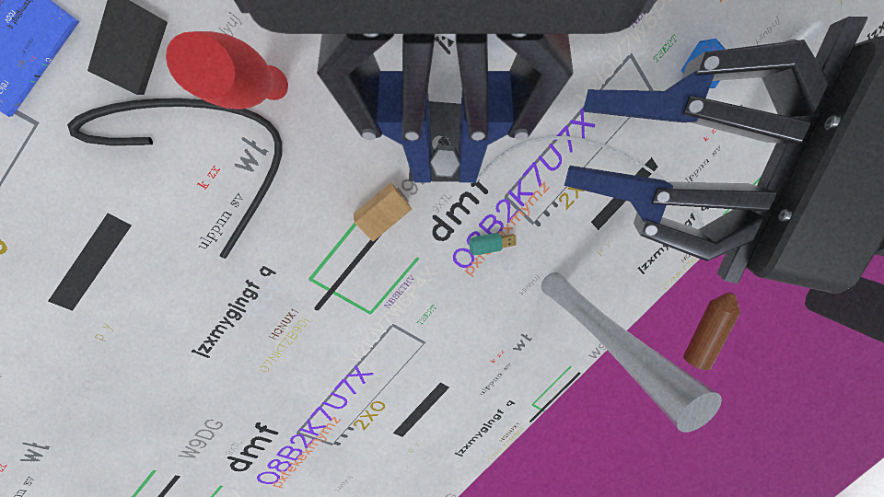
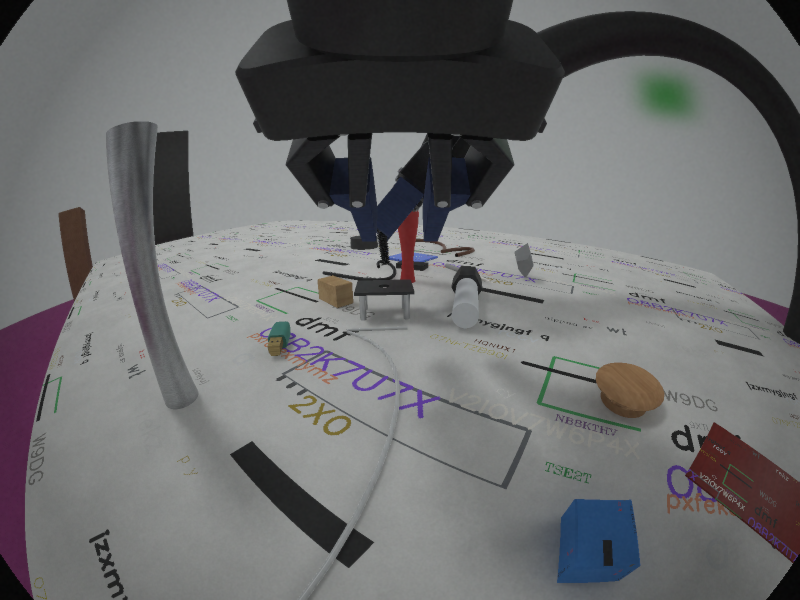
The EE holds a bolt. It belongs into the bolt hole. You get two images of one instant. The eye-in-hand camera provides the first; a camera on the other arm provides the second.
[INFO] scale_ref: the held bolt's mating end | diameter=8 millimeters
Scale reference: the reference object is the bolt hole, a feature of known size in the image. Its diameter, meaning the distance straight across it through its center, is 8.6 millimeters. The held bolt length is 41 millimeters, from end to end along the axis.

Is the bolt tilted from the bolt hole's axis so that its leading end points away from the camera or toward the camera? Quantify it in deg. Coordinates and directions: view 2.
Toward, 15°

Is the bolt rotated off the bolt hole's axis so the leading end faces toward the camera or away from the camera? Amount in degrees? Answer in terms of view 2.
Toward, 15°

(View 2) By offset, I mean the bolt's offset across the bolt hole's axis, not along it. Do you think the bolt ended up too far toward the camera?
No

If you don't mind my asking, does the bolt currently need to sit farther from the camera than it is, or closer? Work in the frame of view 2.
closer

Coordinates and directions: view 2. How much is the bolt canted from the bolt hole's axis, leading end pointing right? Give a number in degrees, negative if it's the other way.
6

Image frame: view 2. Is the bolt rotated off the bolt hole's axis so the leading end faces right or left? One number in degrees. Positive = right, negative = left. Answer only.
6
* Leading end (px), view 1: (445, 143)
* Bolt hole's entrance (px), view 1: (439, 143)
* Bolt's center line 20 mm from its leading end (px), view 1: (445, 152)
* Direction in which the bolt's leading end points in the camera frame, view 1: [0.00, -0.49, 0.87]
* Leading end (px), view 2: (385, 264)
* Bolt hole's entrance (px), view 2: (384, 286)
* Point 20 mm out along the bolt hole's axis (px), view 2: (383, 261)
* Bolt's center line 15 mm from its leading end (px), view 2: (383, 245)
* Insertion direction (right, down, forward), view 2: [0.01, 0.94, 0.35]
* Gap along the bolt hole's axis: 16.7 mm
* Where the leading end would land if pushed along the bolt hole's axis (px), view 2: (386, 285)
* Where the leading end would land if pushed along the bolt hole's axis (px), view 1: (437, 140)
